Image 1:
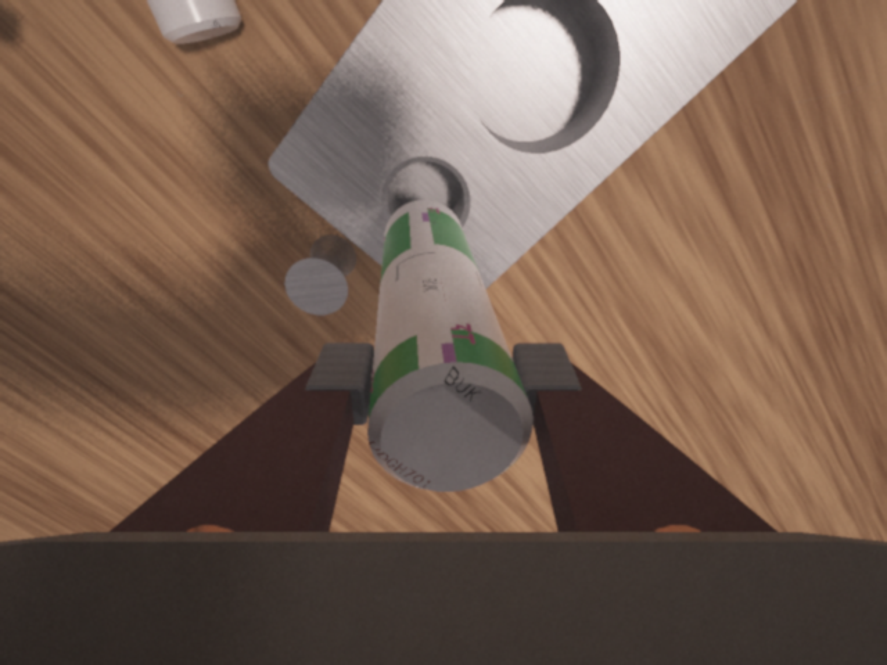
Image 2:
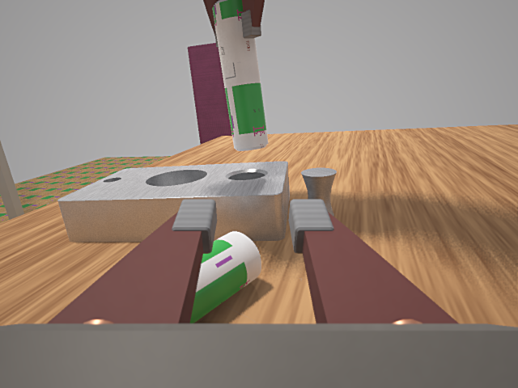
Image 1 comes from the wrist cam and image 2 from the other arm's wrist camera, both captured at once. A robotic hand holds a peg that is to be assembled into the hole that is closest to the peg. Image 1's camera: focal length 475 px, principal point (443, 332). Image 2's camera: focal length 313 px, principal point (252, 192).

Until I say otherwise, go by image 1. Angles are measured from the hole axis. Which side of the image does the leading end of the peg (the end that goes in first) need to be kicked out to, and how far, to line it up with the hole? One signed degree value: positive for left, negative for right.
-4°
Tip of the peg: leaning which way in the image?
Left
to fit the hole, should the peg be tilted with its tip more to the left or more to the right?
right
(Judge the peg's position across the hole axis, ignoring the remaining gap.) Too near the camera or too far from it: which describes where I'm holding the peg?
Too far from it.
